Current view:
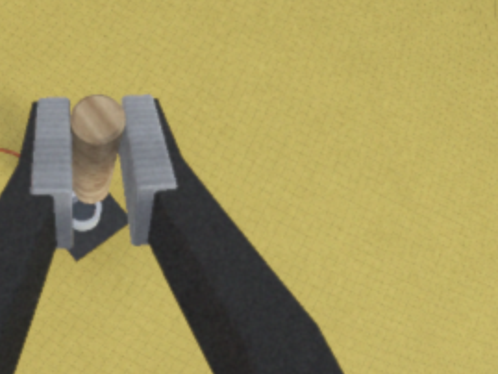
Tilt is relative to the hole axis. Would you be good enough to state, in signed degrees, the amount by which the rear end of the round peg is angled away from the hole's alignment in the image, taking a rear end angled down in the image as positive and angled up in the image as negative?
-5°

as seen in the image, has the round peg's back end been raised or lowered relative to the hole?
it's been raised.

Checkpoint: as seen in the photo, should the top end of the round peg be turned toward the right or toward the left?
left

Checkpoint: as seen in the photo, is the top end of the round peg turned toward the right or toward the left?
right

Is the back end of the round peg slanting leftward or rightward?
It slants rightward.

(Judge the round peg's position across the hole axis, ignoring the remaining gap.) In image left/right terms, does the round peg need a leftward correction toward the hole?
Yes

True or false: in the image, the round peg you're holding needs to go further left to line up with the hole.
True

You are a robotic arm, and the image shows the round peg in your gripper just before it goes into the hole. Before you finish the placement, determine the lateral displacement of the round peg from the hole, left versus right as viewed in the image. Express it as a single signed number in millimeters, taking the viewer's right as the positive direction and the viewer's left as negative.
+5 mm
